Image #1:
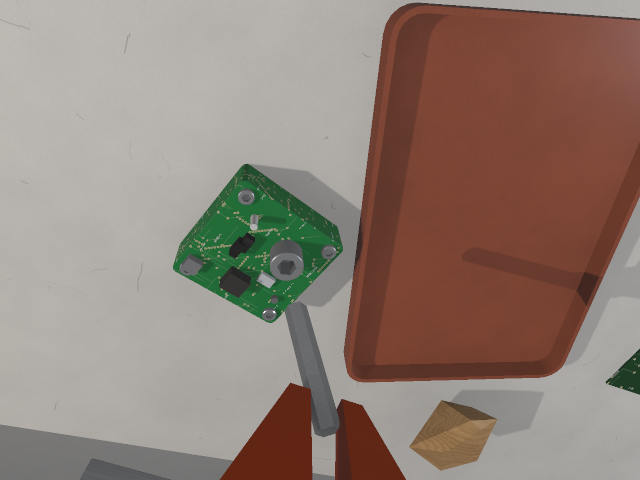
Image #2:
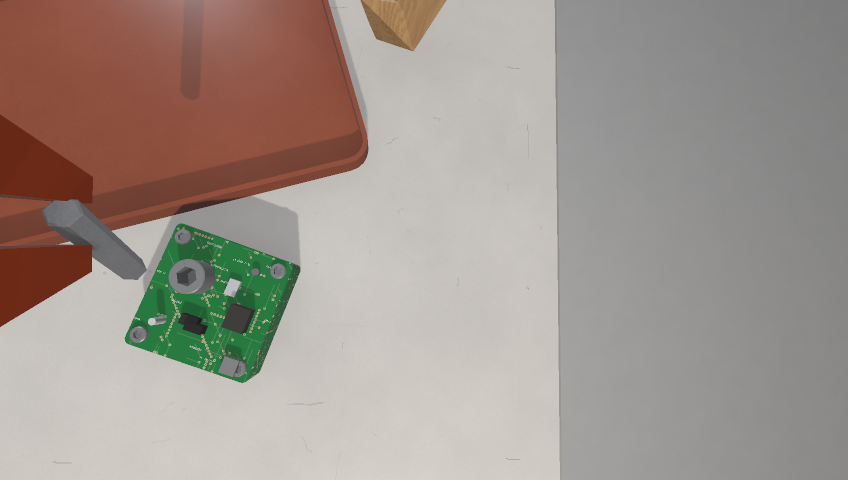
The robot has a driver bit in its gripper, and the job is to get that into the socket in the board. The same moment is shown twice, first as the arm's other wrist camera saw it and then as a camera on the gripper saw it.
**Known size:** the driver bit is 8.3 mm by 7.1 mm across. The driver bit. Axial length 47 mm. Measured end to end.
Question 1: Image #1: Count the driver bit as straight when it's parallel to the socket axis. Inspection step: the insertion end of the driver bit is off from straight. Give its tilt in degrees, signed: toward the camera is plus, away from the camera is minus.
15°
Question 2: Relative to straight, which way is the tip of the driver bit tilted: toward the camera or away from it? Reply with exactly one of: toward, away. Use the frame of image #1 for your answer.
toward
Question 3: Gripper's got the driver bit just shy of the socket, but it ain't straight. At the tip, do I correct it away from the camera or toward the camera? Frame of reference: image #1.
Away
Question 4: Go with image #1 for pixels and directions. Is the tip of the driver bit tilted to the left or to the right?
The tip is tilted to the left.
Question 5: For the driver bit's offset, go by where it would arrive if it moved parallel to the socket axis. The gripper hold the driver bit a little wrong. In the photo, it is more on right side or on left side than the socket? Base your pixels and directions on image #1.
Right side
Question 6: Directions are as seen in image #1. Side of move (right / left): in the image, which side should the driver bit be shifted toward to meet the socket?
Left
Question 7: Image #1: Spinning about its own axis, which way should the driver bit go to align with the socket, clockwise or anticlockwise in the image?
It should go clockwise.
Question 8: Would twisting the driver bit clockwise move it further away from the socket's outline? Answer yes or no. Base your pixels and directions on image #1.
No
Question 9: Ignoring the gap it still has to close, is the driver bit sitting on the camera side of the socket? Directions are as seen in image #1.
Yes
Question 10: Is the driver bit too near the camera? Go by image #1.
Yes
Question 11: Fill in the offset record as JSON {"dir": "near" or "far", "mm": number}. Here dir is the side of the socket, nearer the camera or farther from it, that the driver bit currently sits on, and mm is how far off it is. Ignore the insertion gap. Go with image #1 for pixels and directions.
{"dir": "near", "mm": 2.9}
